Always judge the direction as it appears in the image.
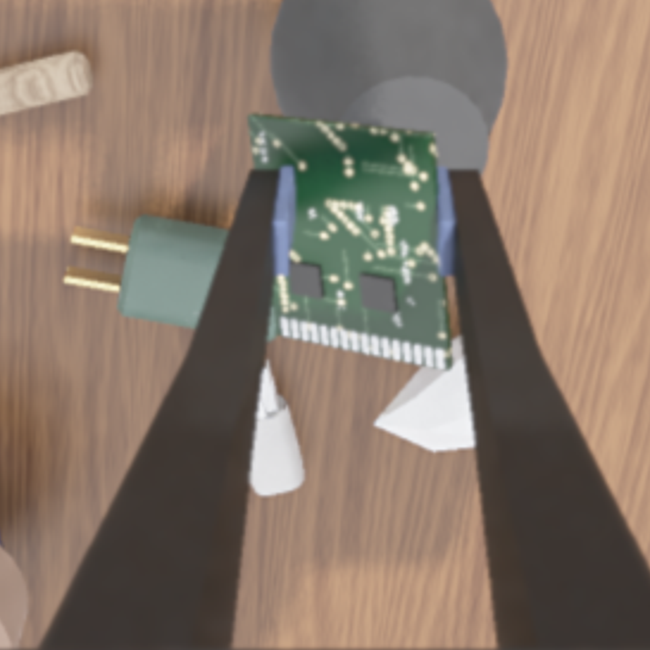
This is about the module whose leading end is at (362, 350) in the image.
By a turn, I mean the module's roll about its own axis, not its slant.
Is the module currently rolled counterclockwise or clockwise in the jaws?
Clockwise
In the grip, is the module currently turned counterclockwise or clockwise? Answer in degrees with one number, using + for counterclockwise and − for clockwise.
-28
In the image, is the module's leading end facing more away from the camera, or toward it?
Away
